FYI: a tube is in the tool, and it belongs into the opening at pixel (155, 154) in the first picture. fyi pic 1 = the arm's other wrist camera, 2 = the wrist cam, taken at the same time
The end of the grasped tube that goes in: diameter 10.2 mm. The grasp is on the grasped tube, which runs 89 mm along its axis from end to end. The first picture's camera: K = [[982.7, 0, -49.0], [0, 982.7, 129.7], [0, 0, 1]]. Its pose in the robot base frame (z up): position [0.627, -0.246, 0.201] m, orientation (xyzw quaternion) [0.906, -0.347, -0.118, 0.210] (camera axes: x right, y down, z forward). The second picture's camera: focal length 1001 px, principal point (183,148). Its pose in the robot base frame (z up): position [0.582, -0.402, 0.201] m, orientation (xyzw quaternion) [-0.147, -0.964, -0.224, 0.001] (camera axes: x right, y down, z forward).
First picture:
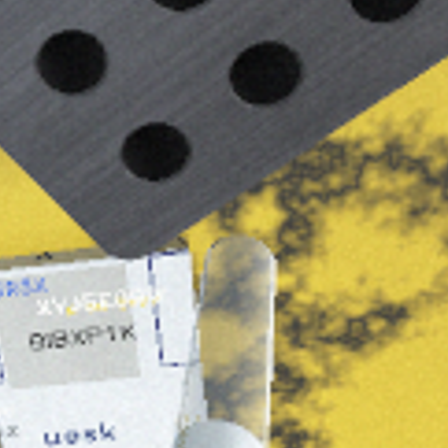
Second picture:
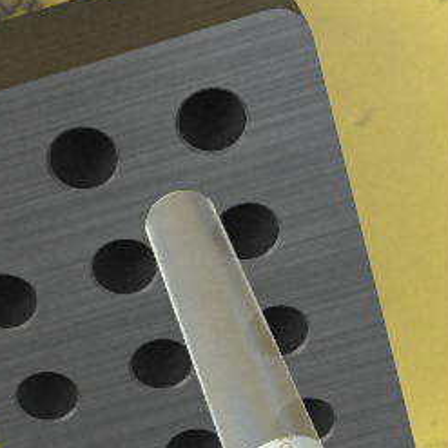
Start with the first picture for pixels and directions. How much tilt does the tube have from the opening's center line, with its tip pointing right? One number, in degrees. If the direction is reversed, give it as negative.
12
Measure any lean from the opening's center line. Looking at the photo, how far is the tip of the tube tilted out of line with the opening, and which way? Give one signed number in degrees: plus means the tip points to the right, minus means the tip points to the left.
12°
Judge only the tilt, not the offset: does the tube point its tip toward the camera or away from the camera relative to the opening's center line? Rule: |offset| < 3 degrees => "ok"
Away
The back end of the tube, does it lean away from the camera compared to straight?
No
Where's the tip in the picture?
(240,262)
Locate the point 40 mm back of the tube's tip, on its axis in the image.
(221,436)
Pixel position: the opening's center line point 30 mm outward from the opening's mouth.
(177,247)
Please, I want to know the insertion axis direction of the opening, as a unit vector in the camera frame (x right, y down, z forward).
[0.07, -0.46, 0.88]
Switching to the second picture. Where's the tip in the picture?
(179,215)
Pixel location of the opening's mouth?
(212,122)
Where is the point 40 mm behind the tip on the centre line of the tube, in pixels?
(269,440)
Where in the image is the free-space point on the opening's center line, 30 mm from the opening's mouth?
(231,204)
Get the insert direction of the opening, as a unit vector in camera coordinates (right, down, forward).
[-0.07, -0.43, 0.90]
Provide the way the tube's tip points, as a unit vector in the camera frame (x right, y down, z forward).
[-0.25, -0.57, 0.78]
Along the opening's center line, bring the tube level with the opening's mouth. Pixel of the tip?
(165,113)
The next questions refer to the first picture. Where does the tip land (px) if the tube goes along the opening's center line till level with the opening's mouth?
(202,146)
